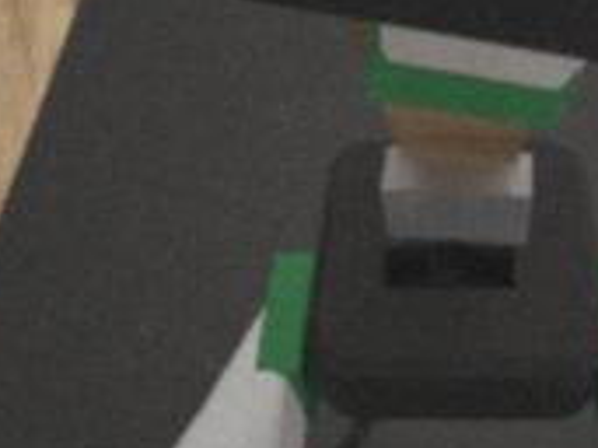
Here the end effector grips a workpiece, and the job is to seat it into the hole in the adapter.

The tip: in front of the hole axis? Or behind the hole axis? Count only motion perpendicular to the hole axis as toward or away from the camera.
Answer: Behind

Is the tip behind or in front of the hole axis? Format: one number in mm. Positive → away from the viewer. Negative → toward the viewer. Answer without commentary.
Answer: +1

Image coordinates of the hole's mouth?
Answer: (448, 232)

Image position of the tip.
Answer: (462, 188)

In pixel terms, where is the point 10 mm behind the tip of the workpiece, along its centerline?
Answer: (461, 140)

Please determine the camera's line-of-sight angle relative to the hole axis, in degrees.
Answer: 34

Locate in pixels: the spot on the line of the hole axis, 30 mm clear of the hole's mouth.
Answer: (446, 88)

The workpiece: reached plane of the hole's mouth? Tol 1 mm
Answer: No

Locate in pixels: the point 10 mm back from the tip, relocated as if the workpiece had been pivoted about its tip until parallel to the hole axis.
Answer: (462, 141)

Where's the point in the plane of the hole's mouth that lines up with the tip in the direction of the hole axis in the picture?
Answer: (461, 225)

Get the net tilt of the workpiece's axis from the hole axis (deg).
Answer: 1
